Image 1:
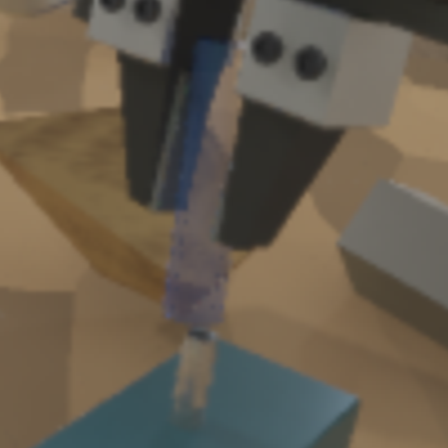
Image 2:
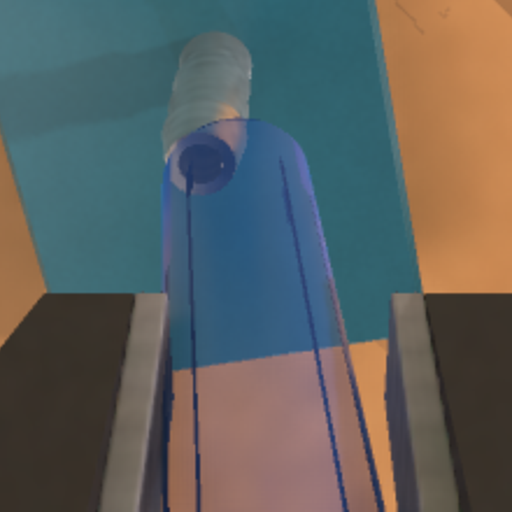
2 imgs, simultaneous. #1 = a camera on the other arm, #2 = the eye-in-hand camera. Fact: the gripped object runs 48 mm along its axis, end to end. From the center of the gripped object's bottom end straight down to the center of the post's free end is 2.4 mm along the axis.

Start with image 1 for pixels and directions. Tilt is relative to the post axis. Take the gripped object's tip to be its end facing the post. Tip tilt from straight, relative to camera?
8° toward the camera.
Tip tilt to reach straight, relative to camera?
8° away from the camera.
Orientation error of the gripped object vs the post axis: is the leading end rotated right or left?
Right
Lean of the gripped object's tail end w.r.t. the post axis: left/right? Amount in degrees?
Left, 2°
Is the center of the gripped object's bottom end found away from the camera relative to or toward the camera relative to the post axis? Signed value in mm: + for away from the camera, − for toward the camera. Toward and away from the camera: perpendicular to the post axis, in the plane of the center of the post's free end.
1
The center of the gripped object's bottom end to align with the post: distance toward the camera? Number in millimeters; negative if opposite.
1
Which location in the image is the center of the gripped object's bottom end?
[192, 316]
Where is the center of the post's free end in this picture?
[202, 334]
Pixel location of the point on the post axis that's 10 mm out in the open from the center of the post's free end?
[211, 283]
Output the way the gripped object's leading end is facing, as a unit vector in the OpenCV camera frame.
[-0.09, 0.92, 0.37]
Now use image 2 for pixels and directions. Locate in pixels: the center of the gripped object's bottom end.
[235, 178]
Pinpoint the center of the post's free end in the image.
[200, 164]
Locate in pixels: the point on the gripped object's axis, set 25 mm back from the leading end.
[269, 486]
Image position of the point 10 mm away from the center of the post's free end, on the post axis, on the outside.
[188, 242]
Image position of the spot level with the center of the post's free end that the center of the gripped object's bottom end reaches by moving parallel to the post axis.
[237, 161]
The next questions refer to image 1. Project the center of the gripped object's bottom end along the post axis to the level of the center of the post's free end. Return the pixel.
[190, 328]
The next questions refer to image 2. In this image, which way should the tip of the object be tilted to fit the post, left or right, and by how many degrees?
Right, 7 degrees
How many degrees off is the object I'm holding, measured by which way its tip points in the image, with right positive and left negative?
-7°
